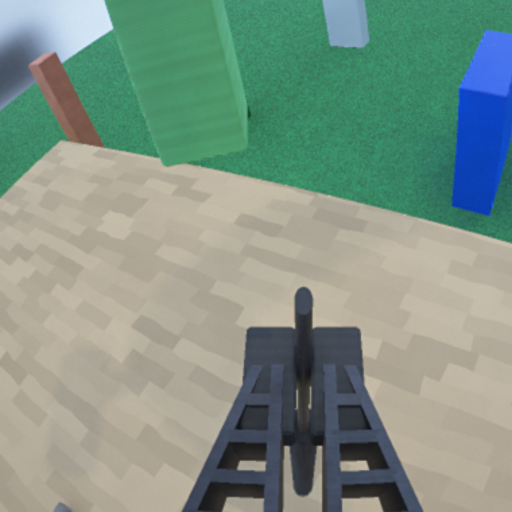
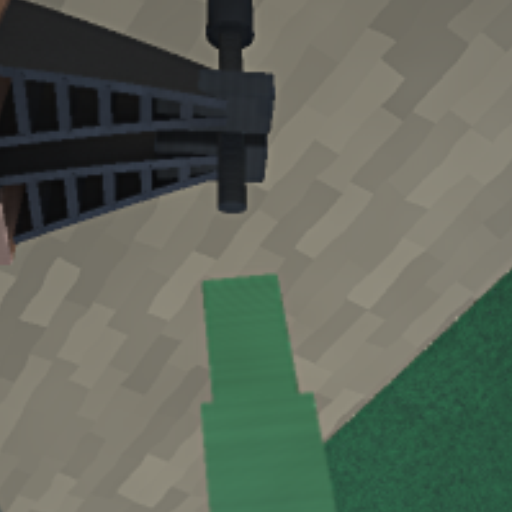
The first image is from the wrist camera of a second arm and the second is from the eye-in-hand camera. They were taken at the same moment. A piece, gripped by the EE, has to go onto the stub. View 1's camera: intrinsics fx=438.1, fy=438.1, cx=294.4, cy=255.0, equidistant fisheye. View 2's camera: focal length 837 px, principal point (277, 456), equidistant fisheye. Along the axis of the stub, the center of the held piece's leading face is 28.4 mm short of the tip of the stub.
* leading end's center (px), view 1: (208, 133)
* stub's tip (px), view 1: (303, 300)
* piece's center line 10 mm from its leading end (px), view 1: (181, 41)
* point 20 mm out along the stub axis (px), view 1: (303, 196)
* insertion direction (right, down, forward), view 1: [0.02, 0.65, 0.76]
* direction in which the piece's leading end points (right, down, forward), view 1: [0.15, 0.69, 0.70]
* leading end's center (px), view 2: (240, 297)
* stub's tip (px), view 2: (232, 207)
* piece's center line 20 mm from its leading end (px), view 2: (255, 405)
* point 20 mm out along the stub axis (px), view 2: (233, 296)
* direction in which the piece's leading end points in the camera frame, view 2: [-0.12, -0.79, 0.60]
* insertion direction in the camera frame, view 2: [-0.05, -0.87, 0.49]
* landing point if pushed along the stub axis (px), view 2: (237, 165)
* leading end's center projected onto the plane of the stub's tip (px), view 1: (238, 298)

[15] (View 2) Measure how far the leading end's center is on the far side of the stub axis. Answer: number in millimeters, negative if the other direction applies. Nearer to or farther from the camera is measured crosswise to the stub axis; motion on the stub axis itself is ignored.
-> -9.5

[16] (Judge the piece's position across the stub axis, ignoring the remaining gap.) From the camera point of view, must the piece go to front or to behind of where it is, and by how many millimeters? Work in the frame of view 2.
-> To behind, 9.5 mm

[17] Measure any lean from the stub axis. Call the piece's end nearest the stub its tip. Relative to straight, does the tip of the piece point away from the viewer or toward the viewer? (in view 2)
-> away

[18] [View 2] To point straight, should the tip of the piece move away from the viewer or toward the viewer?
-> toward

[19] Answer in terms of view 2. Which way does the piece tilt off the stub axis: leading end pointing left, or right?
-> left

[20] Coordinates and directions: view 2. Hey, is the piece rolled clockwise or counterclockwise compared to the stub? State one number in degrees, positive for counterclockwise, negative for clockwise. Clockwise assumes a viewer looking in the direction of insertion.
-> 6

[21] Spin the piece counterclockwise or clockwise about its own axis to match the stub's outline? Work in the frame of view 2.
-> clockwise
